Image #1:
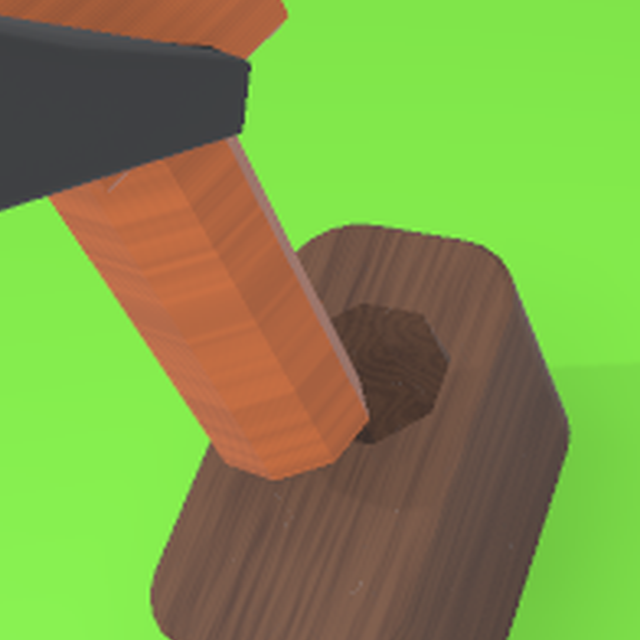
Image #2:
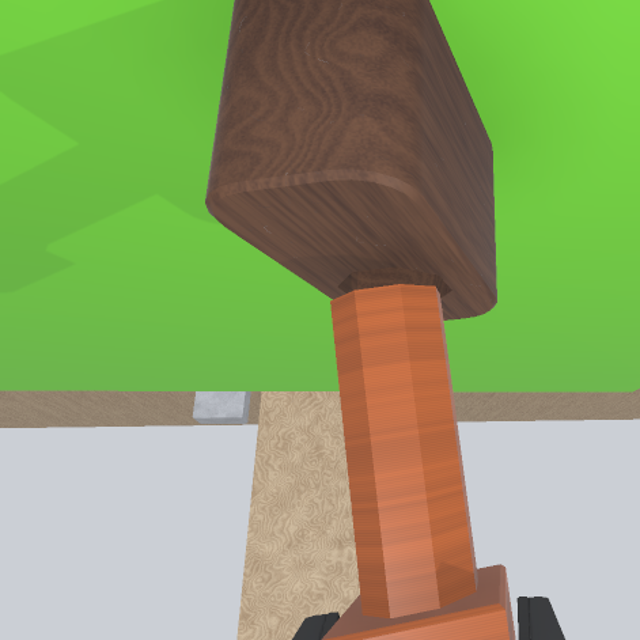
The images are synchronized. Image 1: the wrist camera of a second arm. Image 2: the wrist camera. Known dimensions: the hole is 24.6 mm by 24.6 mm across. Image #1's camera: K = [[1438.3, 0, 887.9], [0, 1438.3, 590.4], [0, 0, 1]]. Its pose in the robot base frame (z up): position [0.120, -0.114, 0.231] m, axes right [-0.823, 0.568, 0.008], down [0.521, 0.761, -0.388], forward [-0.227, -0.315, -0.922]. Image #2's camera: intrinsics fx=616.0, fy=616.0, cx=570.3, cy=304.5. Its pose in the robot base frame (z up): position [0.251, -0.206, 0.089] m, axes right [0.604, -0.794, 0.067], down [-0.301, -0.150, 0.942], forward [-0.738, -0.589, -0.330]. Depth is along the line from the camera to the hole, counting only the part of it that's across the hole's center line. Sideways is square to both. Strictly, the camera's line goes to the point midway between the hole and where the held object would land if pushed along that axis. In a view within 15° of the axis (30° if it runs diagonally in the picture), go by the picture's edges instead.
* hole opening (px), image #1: (367, 372)
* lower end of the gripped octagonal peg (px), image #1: (293, 419)
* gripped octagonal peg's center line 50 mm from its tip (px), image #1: (136, 150)
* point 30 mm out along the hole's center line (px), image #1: (297, 258)
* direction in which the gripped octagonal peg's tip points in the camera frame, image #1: [0.04, 0.55, 0.83]
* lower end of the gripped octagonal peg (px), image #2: (387, 297)
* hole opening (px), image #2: (396, 288)
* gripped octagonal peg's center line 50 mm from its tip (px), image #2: (416, 540)
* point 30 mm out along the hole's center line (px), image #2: (392, 413)
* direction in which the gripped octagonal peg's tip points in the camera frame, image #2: [-0.17, -0.97, 0.17]
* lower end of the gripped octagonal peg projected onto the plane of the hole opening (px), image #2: (388, 264)
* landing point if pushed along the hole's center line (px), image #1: (312, 444)
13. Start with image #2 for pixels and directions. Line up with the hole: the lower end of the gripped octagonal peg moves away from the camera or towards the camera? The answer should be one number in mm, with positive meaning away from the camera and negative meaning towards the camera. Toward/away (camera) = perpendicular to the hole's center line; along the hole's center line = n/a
15
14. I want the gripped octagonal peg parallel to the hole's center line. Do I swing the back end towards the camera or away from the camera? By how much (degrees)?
towards, 8 degrees
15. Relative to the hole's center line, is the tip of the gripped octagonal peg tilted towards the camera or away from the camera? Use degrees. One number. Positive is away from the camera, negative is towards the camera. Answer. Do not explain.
-8
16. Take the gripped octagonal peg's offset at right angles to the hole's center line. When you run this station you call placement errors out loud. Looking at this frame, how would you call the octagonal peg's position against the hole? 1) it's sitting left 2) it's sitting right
1
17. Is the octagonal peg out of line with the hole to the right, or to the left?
left
